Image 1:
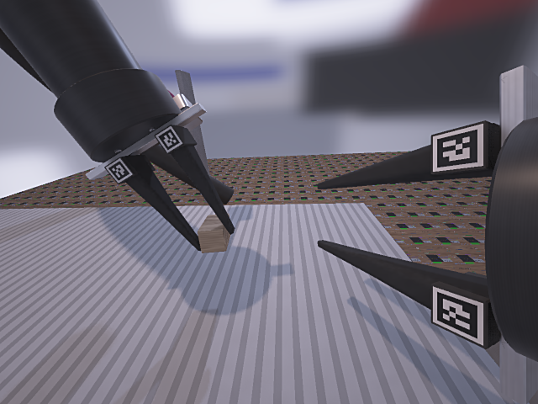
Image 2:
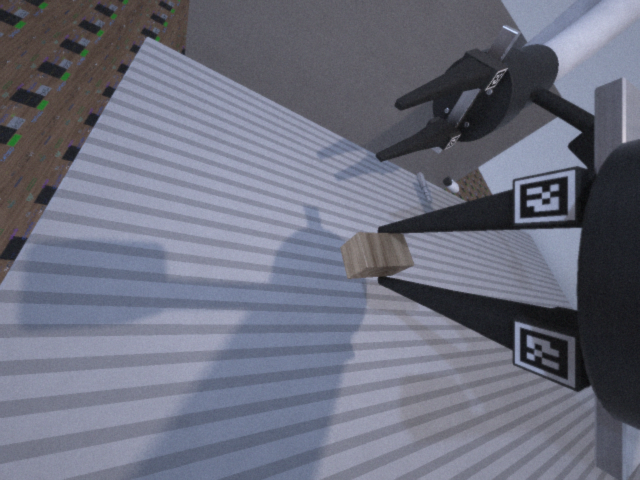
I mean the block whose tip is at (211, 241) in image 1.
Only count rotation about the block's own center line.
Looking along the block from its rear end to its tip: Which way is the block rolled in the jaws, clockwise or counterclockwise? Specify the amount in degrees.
Counterclockwise, 26°

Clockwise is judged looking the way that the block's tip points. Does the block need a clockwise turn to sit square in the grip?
Yes

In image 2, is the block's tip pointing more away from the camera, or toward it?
Away

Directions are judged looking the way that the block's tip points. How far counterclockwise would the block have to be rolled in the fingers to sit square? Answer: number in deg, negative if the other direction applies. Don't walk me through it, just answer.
-26

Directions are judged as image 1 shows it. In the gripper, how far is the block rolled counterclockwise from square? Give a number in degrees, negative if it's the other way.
-26
